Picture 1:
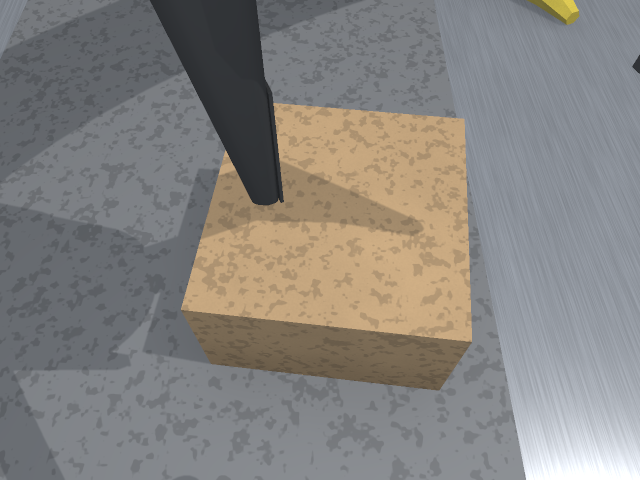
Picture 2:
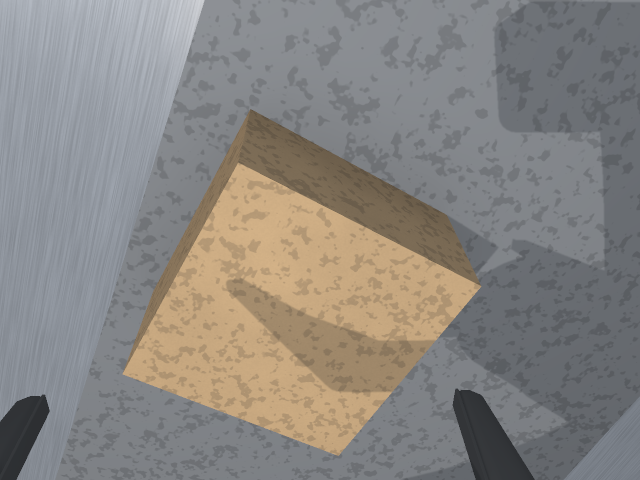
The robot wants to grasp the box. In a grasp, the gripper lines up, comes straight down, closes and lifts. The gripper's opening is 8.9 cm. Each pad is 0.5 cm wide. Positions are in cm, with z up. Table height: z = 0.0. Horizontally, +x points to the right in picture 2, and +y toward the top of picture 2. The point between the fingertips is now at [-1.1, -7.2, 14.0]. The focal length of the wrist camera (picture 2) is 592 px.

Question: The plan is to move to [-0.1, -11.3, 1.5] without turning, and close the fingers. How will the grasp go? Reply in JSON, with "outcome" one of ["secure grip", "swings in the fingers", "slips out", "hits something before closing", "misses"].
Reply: {"outcome": "hits something before closing"}

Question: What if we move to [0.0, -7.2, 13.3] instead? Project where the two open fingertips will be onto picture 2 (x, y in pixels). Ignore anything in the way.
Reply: [107, 381] and [493, 376]
